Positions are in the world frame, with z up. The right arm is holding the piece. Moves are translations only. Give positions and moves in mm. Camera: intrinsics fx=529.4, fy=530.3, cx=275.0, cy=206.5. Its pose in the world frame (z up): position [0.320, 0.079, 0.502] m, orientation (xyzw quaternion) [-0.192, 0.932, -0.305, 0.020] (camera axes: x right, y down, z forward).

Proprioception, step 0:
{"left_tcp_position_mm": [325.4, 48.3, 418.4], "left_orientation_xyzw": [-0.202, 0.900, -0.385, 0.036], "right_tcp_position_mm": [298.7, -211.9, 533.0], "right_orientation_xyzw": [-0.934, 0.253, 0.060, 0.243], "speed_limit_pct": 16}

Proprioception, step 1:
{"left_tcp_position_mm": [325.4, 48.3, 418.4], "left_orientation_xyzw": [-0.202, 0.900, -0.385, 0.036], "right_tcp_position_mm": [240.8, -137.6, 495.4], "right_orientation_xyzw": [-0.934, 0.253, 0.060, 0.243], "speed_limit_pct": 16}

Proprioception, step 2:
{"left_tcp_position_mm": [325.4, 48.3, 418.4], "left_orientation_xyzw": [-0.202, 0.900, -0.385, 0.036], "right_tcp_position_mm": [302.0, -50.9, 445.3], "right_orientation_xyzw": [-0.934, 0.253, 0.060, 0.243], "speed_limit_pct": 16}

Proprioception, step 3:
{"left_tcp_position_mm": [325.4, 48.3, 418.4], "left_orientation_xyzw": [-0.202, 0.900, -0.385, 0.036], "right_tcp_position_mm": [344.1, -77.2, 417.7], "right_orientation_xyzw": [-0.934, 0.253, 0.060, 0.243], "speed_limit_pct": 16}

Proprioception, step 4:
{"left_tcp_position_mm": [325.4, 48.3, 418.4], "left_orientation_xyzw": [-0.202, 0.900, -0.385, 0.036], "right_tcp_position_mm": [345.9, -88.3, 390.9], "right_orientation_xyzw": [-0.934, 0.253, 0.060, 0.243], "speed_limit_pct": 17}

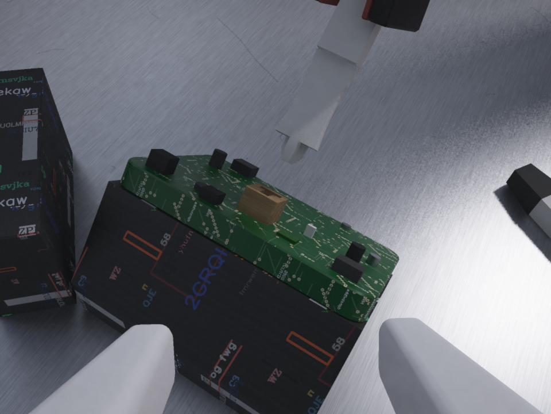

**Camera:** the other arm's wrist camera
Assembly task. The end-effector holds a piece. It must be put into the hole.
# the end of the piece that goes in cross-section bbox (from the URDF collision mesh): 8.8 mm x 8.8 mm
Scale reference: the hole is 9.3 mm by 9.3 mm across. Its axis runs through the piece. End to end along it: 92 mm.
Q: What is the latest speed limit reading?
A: 17%

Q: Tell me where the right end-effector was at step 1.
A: [240.8, -137.6, 495.4]

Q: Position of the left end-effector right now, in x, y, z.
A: [325.4, 48.3, 418.4]

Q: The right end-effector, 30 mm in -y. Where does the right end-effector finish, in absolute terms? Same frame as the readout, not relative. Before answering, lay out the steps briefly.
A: Now at [345.9, -88.3, 390.9]
Move by [0.0, -30.0, 0.0]
x: 345.9 + 0.0 = 345.9
y: -88.3 - 30.0 = -118.3
z: 390.9 + 0.0 = 390.9
Final answer: [345.9, -118.3, 390.9]
